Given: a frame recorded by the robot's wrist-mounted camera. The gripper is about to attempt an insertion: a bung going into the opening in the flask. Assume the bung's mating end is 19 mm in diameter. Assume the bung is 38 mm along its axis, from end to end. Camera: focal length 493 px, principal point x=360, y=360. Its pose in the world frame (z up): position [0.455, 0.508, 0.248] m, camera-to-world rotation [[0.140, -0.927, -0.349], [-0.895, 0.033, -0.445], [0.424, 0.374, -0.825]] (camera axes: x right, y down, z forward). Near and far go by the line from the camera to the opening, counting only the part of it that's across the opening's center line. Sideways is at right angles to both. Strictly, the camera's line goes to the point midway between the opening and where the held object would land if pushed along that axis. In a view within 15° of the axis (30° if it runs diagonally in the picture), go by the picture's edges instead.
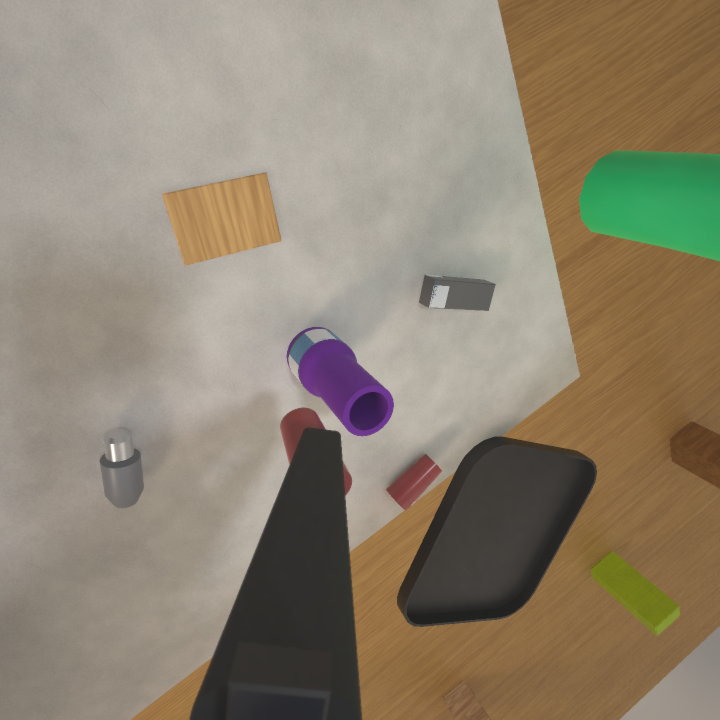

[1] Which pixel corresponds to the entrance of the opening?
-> x=368, y=411
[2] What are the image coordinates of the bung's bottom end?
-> x=299, y=423
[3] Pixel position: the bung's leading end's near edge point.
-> x=288, y=412
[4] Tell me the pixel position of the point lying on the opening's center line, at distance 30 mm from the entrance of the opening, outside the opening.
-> x=401, y=445
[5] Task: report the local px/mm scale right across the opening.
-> 2.2
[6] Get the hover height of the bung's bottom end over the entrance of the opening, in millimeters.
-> 3 mm
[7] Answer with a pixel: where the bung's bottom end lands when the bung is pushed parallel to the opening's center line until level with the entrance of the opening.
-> x=297, y=420
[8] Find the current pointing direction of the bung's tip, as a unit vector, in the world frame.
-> [0.17, -0.04, -0.98]
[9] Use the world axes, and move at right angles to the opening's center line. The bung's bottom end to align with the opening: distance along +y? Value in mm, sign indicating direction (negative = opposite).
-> -34
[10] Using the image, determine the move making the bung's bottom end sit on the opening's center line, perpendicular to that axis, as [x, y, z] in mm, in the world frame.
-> [1.1, -34.3, 0.0]
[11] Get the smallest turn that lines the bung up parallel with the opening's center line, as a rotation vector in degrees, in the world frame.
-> [3, 10, 0]
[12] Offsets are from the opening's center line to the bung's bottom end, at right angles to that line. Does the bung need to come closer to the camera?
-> No.
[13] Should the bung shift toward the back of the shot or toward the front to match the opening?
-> Toward the back
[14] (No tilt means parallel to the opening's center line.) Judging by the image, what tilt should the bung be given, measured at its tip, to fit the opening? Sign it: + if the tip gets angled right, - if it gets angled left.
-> -8°
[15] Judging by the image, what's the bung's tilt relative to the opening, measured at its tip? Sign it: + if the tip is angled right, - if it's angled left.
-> 8°
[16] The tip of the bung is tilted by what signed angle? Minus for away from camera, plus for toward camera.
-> +6°
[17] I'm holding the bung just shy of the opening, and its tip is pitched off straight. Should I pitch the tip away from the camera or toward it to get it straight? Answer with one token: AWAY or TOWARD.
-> AWAY
